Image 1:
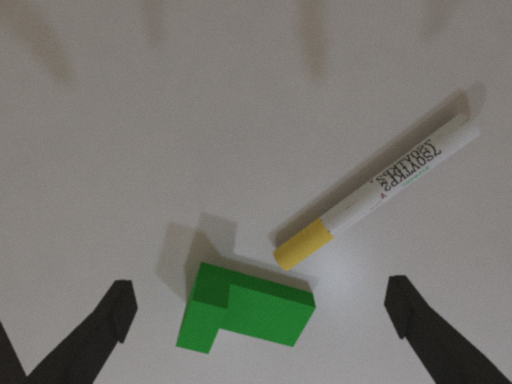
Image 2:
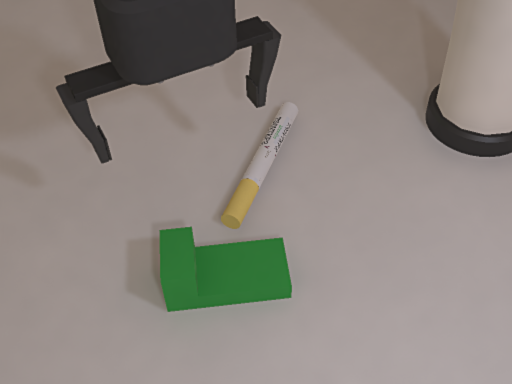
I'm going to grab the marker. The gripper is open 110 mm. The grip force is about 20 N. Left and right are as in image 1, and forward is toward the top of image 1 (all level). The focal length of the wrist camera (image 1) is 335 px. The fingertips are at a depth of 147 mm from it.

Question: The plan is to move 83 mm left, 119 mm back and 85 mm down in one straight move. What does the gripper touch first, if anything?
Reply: The stepped plastic block

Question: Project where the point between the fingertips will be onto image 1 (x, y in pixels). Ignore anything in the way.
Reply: (156, 330)

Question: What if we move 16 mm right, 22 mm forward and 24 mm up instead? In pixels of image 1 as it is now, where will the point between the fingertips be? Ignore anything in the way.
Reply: (307, 291)

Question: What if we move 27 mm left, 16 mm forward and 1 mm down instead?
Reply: (196, 261)
